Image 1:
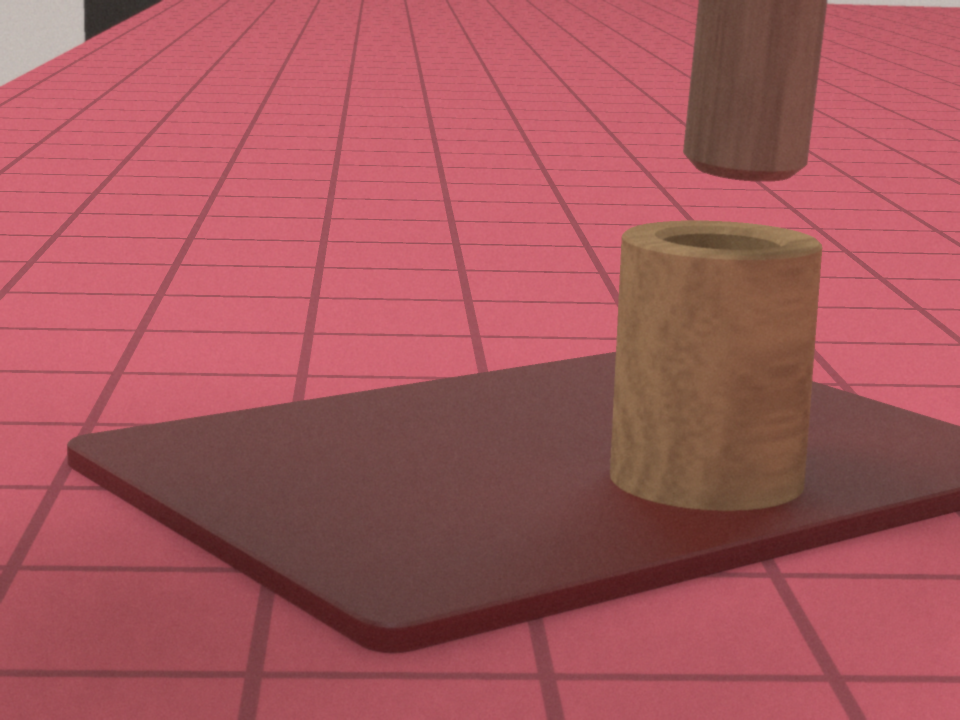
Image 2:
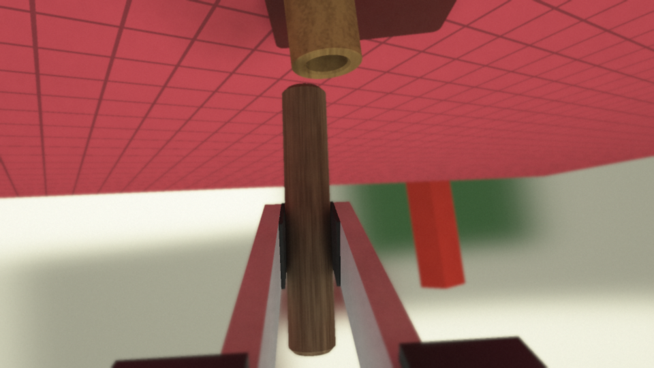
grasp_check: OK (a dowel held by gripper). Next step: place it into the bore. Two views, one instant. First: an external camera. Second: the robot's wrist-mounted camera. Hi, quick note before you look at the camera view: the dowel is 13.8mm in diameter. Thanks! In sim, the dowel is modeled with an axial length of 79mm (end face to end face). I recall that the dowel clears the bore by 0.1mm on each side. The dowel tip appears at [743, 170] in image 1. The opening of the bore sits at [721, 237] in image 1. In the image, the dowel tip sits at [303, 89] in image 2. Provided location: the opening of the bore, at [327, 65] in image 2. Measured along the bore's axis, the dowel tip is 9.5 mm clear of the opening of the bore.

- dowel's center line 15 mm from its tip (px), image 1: [758, 36]
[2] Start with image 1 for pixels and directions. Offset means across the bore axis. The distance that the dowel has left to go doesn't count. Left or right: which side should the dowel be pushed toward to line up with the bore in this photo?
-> left
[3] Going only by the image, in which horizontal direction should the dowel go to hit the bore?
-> Leftward
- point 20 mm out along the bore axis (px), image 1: [732, 67]
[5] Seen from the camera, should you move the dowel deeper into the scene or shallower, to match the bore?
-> Deeper
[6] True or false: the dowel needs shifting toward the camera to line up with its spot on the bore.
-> False
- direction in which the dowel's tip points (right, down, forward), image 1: [-0.07, 0.95, 0.31]
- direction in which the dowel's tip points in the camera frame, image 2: [-0.04, -0.99, 0.13]
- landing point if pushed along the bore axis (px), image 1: [738, 253]
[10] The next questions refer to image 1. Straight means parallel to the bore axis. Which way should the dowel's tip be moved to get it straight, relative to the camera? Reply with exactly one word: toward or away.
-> toward
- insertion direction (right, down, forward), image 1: [-0.03, 0.97, 0.24]
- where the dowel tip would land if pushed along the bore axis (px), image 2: [300, 61]
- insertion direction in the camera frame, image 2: [-0.12, -0.99, 0.11]
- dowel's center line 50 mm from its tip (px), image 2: [309, 250]
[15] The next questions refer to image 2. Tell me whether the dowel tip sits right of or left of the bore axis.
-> left
